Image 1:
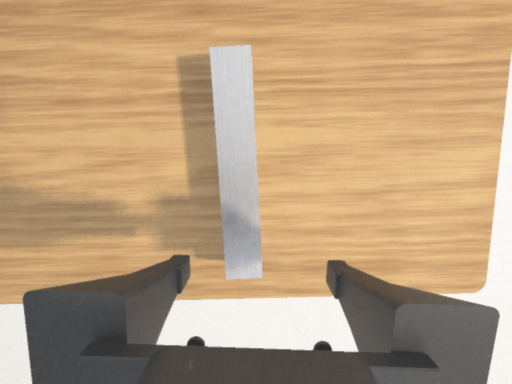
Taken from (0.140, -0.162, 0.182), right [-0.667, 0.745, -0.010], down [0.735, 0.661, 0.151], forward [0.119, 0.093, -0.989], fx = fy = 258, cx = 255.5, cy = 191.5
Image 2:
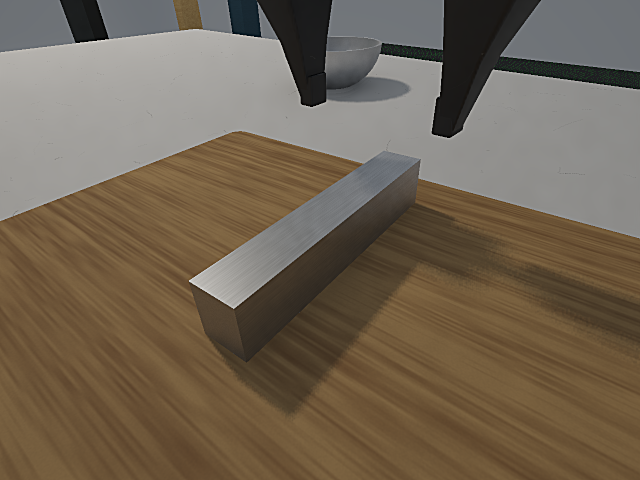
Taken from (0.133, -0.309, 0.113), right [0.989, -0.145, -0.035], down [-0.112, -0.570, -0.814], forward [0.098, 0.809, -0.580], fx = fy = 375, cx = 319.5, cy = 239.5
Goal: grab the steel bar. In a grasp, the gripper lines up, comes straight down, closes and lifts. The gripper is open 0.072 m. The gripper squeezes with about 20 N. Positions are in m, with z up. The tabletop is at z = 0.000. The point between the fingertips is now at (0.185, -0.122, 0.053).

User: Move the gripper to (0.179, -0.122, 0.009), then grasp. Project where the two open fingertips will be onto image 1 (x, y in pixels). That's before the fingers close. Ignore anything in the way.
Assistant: (212, 232) and (316, 235)

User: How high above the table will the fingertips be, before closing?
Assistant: 0.009 m

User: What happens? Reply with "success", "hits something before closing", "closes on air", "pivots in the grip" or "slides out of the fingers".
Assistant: pivots in the grip

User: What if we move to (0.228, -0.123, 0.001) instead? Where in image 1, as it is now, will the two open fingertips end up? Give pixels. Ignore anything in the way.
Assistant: (170, 275) and (266, 278)

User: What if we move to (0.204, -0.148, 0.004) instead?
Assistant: (162, 231) and (263, 234)
